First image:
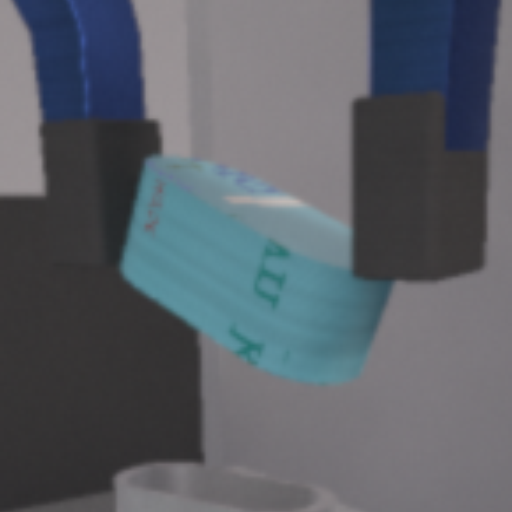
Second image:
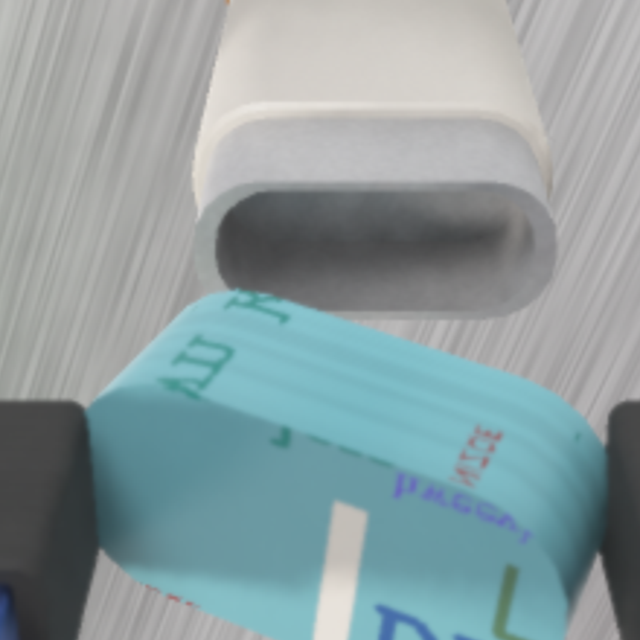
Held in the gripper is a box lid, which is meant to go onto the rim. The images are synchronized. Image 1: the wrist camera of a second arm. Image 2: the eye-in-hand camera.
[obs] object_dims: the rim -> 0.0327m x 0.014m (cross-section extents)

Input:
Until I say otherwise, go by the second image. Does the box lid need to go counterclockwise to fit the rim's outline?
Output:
Yes
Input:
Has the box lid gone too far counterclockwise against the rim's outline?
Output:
No
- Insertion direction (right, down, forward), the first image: [0.02, 0.96, 0.27]
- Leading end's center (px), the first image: (237, 317)
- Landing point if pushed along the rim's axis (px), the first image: (241, 479)
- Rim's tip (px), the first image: (221, 486)
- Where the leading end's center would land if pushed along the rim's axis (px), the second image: (373, 292)
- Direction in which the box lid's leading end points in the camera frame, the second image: [0.37, -0.37, 0.85]
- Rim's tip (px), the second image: (375, 251)
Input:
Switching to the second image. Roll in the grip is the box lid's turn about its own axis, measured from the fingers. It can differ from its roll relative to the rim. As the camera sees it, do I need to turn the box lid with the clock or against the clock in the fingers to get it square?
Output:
against
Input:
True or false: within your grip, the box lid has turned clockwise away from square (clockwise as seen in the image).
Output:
True
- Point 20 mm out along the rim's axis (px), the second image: (379, 372)
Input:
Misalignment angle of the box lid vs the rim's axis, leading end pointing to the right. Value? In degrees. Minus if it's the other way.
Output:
+22
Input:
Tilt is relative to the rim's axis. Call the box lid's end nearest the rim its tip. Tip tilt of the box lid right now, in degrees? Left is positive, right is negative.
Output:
-22°
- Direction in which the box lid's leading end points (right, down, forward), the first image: [-0.28, 0.84, 0.47]
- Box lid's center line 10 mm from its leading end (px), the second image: (329, 508)
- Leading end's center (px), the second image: (378, 433)
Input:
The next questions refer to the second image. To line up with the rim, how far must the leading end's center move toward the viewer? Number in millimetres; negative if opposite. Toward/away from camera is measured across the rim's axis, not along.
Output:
+4
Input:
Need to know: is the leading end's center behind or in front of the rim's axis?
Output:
Behind
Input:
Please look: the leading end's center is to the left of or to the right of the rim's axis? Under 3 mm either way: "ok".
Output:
ok
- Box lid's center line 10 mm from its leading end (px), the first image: (259, 244)
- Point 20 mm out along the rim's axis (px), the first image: (217, 336)
